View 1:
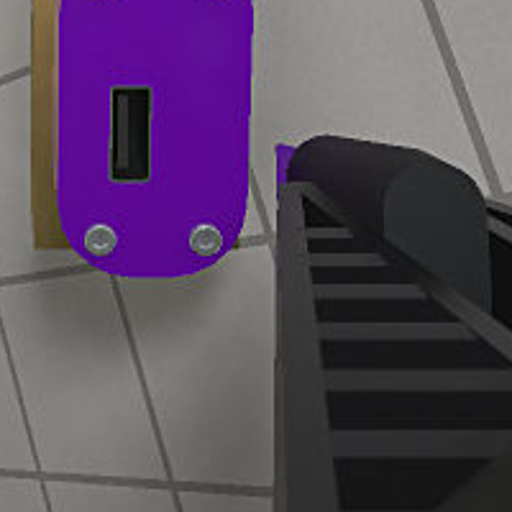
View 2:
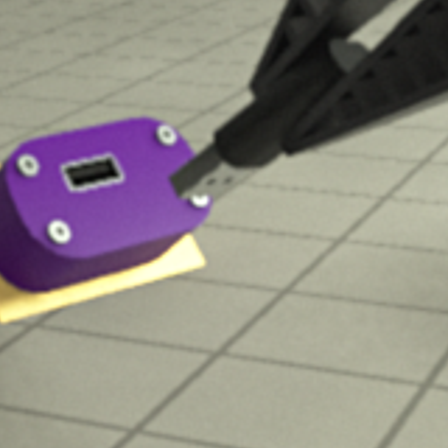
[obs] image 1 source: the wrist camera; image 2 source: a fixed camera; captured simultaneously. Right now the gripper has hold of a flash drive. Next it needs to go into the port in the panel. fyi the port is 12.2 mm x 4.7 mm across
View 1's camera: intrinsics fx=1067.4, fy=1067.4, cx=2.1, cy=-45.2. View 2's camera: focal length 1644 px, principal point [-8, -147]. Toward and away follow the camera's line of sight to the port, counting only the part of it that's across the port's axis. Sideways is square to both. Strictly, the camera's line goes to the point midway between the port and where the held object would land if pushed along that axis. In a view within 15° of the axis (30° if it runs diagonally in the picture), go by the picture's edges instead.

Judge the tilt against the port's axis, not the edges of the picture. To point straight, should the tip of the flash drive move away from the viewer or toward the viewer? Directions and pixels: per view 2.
away
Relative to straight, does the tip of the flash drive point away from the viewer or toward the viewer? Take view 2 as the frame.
toward
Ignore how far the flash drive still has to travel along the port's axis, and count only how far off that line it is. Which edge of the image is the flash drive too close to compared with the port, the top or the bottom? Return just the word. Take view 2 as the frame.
bottom
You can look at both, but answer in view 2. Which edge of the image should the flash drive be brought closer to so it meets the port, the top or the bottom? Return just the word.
top
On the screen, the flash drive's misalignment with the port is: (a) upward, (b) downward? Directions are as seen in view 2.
(b) downward
